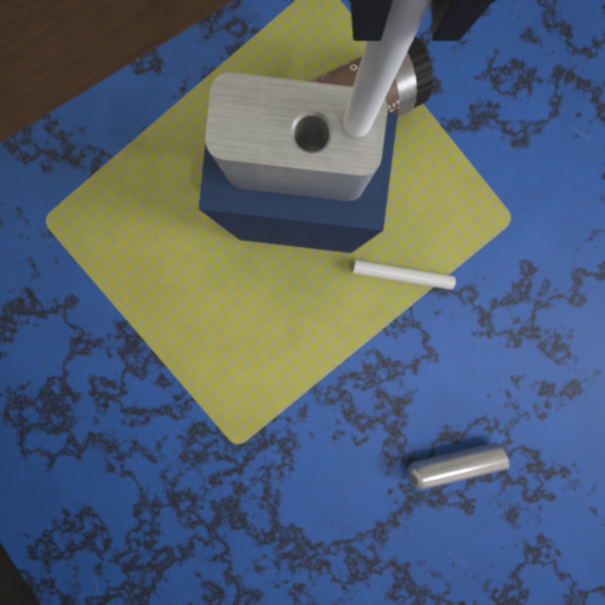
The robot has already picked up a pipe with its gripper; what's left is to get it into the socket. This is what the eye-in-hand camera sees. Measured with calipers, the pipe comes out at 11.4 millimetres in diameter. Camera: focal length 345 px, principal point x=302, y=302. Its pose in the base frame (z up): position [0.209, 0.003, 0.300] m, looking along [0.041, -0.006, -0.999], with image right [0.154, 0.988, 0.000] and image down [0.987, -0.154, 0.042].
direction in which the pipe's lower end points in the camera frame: [-0.03, -0.03, 1.00]

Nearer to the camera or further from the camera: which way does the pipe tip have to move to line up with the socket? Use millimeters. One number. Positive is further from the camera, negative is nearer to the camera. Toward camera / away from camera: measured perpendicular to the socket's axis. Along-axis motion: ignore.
-7.1

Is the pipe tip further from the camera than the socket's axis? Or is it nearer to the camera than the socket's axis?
further
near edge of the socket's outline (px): x=308, y=150

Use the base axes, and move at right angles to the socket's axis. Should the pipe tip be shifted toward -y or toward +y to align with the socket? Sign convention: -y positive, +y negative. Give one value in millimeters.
18.5
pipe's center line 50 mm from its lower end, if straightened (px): x=388, y=29

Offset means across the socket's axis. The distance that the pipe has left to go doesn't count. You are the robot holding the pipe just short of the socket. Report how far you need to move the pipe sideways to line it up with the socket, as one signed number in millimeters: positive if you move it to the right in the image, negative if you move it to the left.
-17.0 mm

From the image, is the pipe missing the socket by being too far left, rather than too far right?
No

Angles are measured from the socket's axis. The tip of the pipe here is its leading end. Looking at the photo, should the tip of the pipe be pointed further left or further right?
It should be pointed further right.

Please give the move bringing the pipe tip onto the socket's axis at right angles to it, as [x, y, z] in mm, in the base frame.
[0.8, -18.5, 0.0]
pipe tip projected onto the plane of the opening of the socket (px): x=357, y=123
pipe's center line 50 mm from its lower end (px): x=394, y=26

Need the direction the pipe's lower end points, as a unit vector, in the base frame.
[0.01, -0.03, -1.00]

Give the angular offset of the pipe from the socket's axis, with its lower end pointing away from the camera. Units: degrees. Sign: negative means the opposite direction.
-1
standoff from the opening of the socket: 0.4 mm
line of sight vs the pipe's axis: 28°
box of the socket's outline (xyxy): [293, 113, 329, 150]
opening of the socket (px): x=311, y=132
